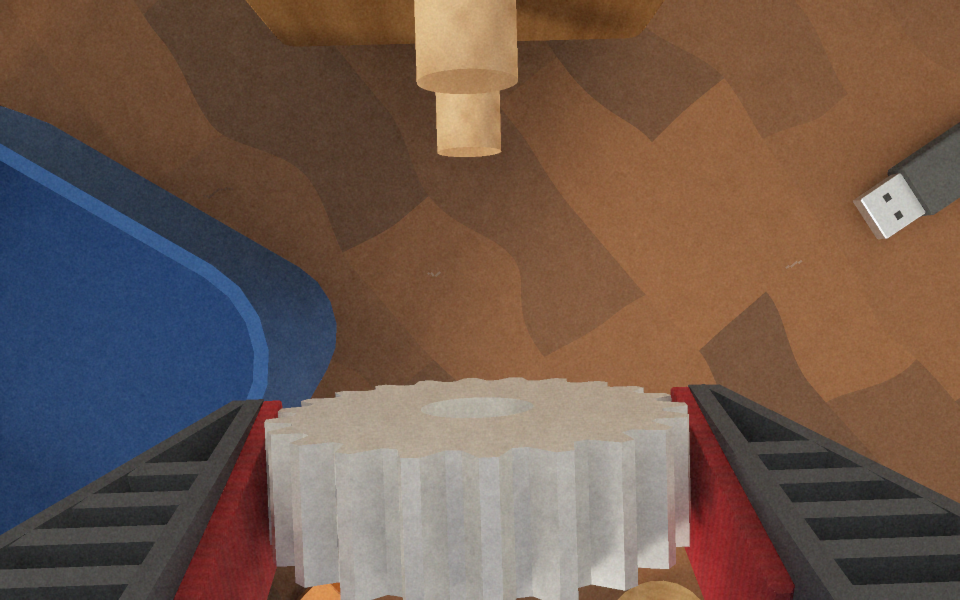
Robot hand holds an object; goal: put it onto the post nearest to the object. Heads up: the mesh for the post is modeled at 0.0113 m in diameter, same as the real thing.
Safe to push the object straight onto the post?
Yes. It's lined up and straight, so push it straight on.
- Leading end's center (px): (477, 407)
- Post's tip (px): (467, 82)
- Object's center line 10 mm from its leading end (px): (479, 493)
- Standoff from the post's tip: 36.6 mm
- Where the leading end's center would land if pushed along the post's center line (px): (467, 83)
